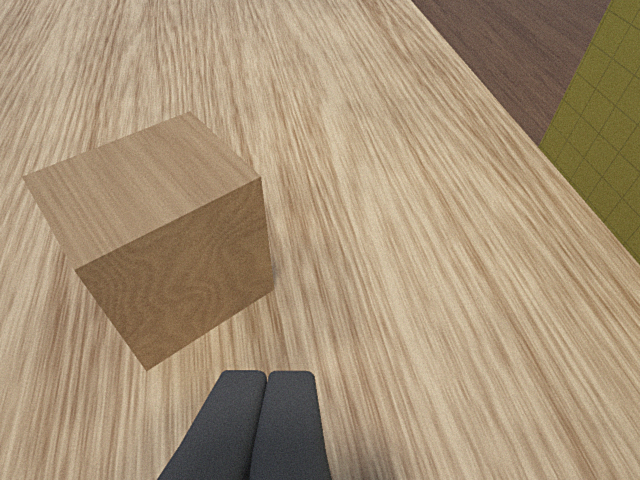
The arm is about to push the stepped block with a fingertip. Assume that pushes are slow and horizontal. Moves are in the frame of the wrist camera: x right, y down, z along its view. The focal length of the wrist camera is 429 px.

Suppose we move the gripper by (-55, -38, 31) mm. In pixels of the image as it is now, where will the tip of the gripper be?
(89, 237)

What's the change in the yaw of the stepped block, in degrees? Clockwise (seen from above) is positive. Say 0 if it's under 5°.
37

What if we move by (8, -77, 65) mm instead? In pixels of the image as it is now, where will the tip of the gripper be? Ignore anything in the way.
(310, 132)

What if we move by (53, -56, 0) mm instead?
(515, 153)

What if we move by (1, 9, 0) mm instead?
(270, 454)

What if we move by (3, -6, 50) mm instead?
(295, 336)

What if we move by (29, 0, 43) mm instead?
(376, 358)

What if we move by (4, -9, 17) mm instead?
(290, 354)

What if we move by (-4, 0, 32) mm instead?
(268, 369)

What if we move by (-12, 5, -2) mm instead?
(208, 440)
